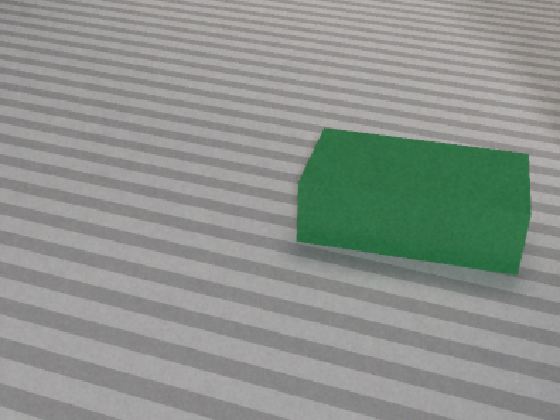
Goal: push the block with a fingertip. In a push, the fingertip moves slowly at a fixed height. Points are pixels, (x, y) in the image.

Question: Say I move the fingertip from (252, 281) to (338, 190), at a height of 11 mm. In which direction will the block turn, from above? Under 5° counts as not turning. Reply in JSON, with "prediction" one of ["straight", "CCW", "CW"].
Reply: {"prediction": "CW"}
